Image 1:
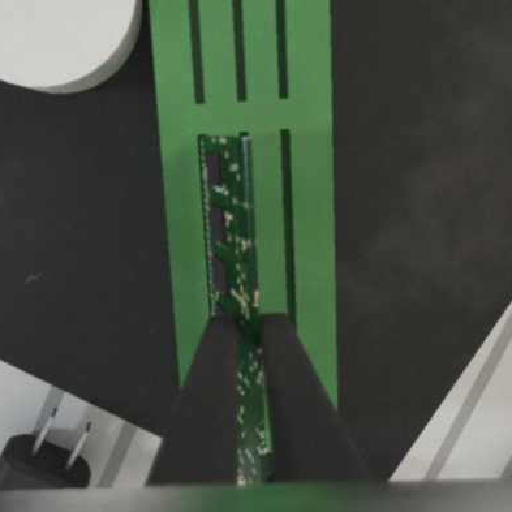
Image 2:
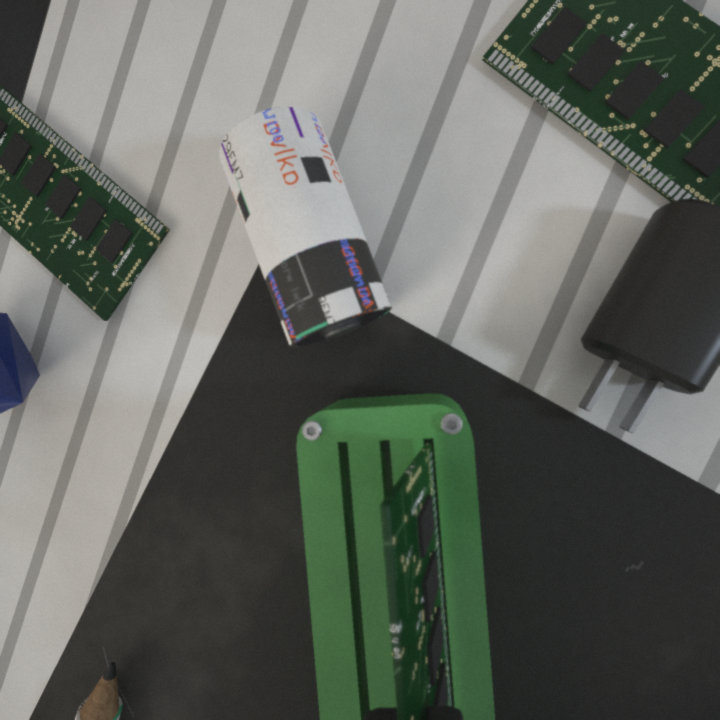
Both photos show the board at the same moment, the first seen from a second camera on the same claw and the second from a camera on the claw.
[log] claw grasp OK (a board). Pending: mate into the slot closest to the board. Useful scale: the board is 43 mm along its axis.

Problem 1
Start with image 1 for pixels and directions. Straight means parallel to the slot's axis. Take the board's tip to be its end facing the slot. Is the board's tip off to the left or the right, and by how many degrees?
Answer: The left, 9°
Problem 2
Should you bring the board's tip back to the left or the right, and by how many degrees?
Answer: The right, 9°
